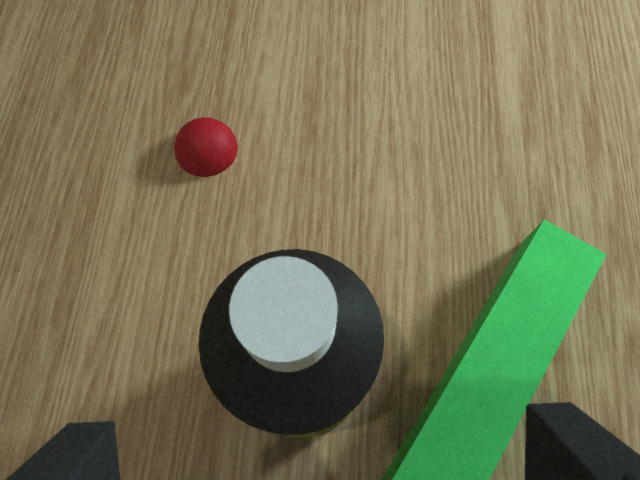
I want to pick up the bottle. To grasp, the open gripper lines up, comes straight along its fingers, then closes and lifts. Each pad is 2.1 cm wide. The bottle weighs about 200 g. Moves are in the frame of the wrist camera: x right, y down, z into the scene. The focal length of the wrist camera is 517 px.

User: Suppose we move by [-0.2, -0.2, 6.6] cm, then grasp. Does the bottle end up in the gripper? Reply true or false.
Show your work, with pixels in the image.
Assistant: Open fingertips: [189, 376] and [442, 365]
Their height above the table: 7.6 cm
Way in: clear.
The fingers overlap it by 2.5 cm from their tips.
Width at the pads: 5.9 cm
Once gripped, the pads press on it head-on.
Weight: about 200 g
Center of mass: [296, 353]
The pads can hold that.
Answer: true
